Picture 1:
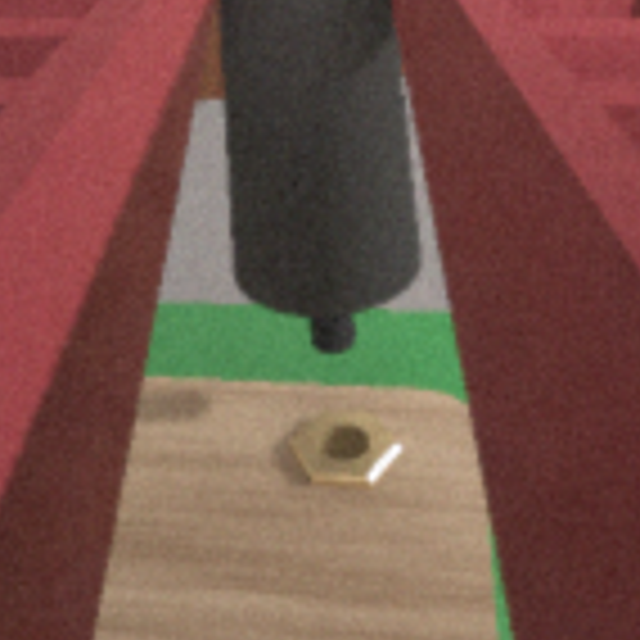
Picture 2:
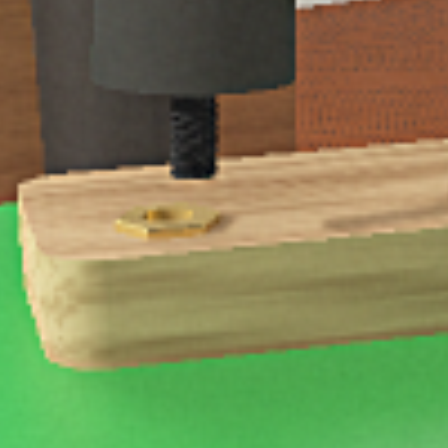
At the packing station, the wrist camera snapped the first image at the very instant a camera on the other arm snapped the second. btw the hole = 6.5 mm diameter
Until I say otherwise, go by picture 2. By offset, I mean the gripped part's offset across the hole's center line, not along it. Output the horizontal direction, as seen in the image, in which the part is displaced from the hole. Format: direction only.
right
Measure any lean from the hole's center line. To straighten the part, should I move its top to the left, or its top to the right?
Top to the left
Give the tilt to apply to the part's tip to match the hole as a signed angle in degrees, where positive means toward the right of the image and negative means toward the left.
+3°
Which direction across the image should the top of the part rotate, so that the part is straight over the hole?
Left
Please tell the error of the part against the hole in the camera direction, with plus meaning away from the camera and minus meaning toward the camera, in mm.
-9 mm
